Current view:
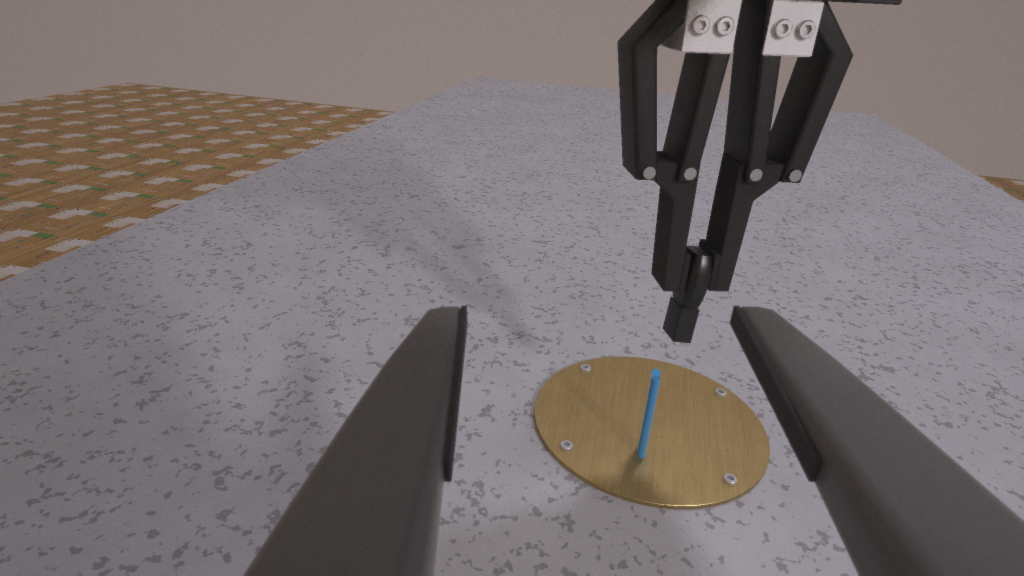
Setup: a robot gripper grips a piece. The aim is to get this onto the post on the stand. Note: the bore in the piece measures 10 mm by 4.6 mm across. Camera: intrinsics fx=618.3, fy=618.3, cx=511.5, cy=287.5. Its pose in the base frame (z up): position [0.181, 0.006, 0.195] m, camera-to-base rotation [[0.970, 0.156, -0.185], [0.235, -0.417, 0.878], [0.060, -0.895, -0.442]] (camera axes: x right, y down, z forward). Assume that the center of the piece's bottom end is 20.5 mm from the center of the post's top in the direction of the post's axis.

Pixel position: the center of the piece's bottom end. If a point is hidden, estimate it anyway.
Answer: (676, 335)
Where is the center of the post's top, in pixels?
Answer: (656, 374)
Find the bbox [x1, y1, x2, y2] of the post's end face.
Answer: [651, 368, 660, 380]
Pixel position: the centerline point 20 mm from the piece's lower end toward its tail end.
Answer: (687, 291)
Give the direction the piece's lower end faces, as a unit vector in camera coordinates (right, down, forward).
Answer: [-0.15, 0.93, 0.34]
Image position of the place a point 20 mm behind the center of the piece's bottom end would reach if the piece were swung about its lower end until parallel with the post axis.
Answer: (684, 293)
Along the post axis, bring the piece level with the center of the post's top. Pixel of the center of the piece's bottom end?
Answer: (667, 376)
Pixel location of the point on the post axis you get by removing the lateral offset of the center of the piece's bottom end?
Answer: (664, 334)
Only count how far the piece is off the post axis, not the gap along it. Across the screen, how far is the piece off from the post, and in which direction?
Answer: 5.0 mm to the right
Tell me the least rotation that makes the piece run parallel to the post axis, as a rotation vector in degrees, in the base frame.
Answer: [7, -4, 0]
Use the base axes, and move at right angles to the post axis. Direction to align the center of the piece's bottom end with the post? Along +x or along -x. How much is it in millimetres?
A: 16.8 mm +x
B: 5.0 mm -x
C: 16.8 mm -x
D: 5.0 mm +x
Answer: B
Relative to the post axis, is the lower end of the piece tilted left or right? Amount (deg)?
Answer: 3 deg left
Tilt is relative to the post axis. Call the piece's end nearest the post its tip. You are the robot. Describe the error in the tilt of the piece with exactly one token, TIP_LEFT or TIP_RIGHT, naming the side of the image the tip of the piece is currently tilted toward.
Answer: TIP_LEFT
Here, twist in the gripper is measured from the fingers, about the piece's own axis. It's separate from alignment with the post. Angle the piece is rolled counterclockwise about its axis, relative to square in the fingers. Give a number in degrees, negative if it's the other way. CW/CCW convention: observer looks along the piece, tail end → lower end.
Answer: 0
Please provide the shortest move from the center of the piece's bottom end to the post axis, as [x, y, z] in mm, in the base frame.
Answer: [-5.0, -0.2, 0.0]
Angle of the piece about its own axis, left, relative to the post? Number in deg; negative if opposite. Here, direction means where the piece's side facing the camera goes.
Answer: -19
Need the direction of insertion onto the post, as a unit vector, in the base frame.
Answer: [0.00, 0.00, -1.00]
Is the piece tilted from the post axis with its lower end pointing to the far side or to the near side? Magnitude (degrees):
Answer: 8 deg to the near side
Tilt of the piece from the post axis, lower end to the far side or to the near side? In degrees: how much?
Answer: 8 deg to the near side
